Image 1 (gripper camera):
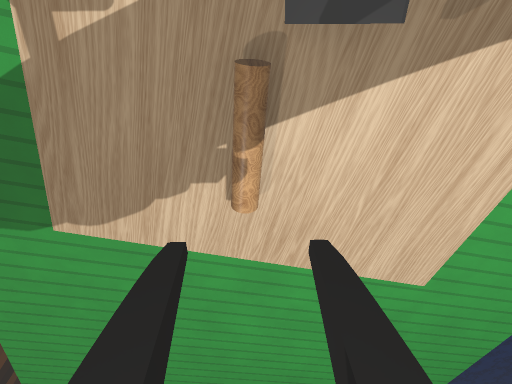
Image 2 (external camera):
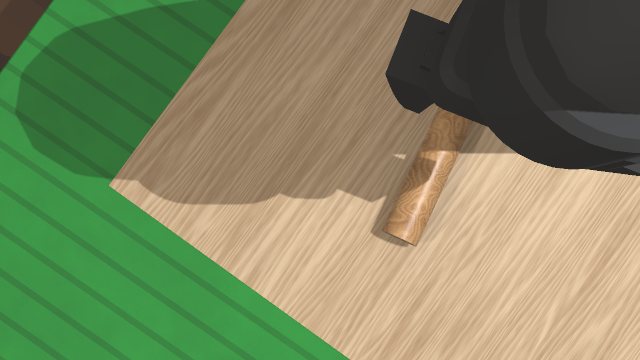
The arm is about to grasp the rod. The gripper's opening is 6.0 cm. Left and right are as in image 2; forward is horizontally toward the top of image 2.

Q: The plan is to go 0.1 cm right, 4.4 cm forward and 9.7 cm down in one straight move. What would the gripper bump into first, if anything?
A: Nothing
